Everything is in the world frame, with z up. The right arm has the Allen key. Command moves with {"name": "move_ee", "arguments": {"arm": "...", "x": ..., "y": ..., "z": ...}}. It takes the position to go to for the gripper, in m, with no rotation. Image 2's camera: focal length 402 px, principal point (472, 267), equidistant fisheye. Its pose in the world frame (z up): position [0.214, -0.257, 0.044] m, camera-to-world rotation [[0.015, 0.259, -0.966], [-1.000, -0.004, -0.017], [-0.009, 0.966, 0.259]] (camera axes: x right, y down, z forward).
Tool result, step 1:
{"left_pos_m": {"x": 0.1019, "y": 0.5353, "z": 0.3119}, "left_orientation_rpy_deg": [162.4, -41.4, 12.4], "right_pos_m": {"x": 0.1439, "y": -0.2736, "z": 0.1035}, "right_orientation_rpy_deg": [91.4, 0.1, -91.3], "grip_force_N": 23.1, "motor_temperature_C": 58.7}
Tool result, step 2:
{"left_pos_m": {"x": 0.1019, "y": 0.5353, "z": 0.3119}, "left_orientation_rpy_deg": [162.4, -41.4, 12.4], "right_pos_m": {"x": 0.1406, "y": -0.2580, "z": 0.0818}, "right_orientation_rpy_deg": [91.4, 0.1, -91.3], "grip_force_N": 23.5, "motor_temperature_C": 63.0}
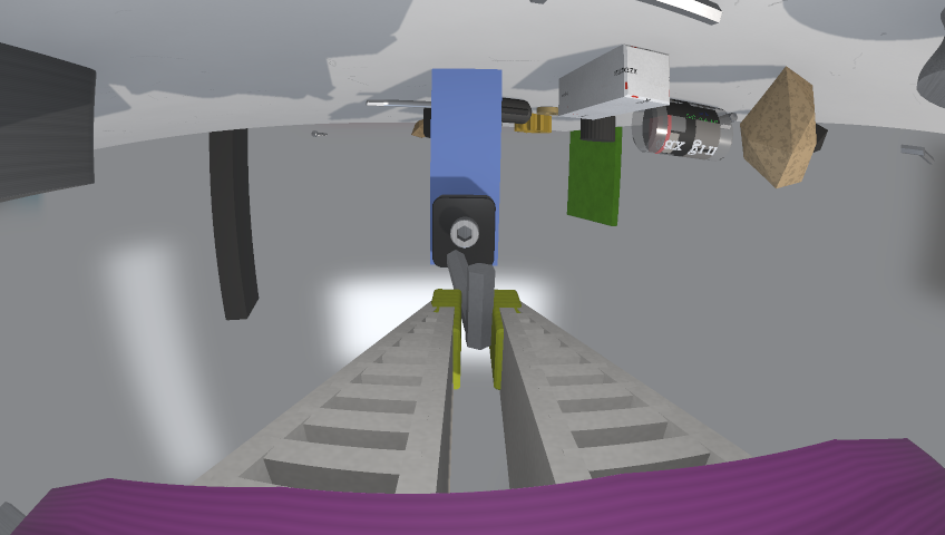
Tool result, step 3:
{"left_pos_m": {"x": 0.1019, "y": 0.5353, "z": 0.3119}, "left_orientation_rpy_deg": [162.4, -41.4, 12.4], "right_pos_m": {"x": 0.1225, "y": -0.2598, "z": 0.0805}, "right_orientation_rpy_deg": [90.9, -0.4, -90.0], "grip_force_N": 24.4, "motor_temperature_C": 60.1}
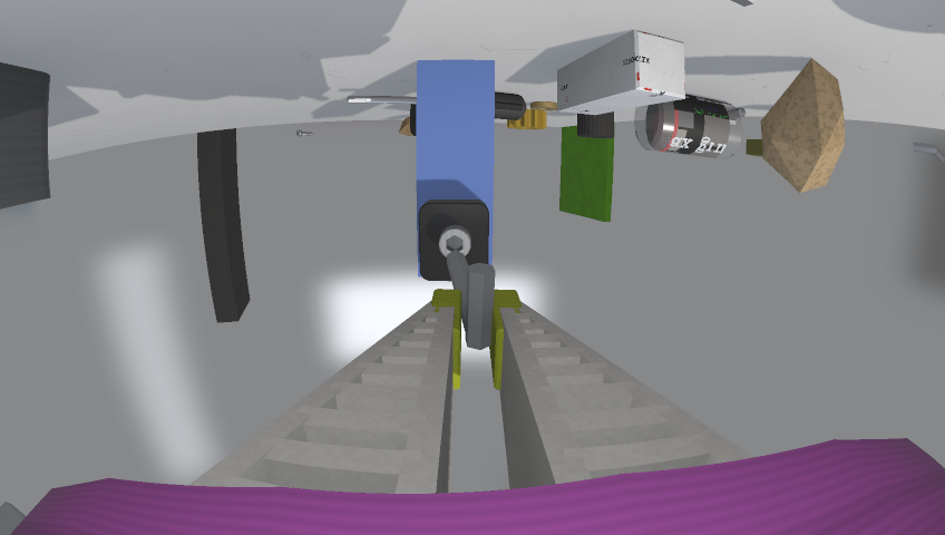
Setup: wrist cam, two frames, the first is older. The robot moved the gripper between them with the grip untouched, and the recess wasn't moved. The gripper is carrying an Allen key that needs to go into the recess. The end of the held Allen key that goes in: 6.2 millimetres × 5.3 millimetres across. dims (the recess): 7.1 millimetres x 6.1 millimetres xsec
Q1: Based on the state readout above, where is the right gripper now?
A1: {"x": 0.1225, "y": -0.2598, "z": 0.0805}
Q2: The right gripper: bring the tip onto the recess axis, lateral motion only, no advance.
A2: {"name": "move_ee", "arguments": {"arm": "right", "x": 0.1225, "y": -0.2591, "z": 0.0805}}
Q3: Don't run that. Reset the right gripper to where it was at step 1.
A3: {"name": "move_ee", "arguments": {"arm": "right", "x": 0.1439, "y": -0.2736, "z": 0.1035}}
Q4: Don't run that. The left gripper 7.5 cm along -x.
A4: {"name": "move_ee", "arguments": {"arm": "left", "x": 0.0269, "y": 0.5353, "z": 0.3119}}
